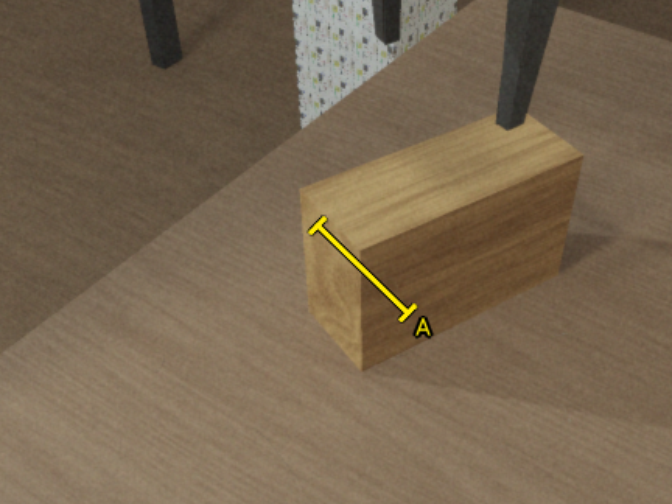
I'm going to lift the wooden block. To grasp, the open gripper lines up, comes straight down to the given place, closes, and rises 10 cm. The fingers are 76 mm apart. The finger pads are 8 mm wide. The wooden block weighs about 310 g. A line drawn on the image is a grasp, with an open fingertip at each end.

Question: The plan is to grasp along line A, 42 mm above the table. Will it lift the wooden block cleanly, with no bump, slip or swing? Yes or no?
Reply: Yes
